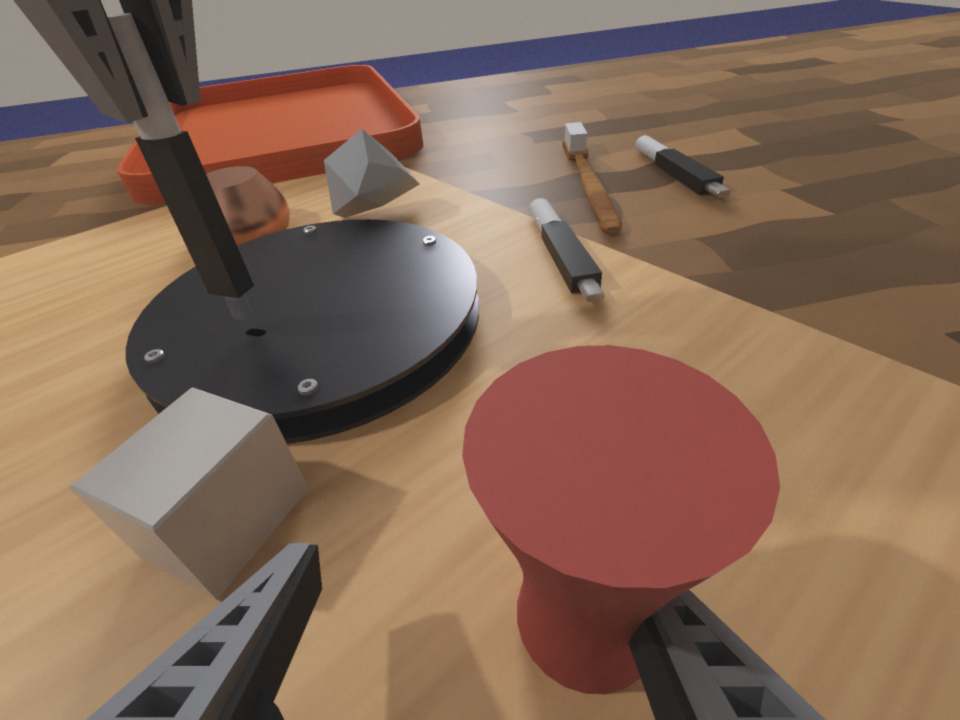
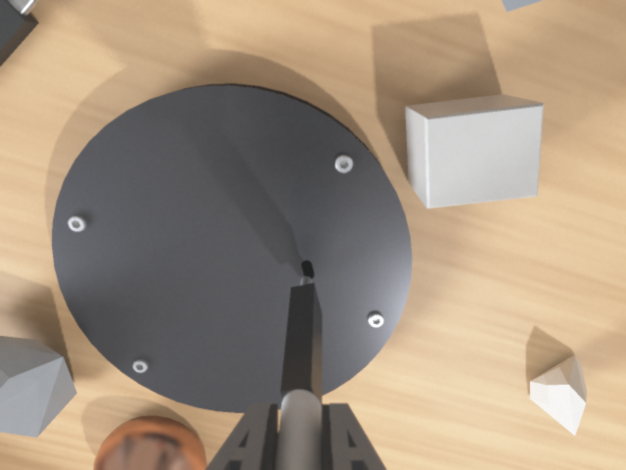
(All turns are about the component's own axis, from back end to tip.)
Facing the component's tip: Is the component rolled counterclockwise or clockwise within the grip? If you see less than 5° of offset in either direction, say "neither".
Clockwise
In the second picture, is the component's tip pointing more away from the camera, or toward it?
Away
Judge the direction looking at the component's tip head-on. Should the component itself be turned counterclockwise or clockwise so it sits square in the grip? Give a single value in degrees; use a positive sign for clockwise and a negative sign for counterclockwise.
-13
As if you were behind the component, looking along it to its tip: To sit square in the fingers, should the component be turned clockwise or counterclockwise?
Clockwise
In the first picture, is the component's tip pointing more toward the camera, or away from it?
Away
